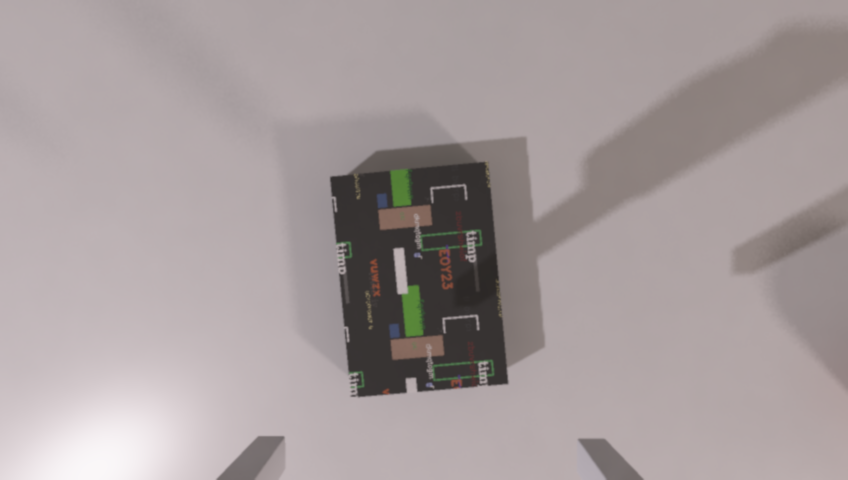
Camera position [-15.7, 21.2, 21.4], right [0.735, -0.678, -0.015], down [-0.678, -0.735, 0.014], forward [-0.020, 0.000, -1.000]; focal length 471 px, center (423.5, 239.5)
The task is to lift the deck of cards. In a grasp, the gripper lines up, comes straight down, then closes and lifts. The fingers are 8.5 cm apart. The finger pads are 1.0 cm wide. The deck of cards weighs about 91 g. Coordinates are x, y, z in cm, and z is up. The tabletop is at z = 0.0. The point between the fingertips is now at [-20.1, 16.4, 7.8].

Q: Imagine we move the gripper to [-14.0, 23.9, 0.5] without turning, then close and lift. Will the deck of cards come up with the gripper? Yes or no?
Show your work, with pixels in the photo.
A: Open fingertips: [321, 162] and [512, 162]
Their height above the table: 0.5 cm
Way in: clear.
The fingers overlap it by 1.4 cm from their tips.
They meet a corner or a slope.
That's too steep for friction to hold.
Answer: No

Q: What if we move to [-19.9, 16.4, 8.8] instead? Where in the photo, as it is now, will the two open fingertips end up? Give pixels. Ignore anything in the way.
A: [278, 466] and [594, 469]
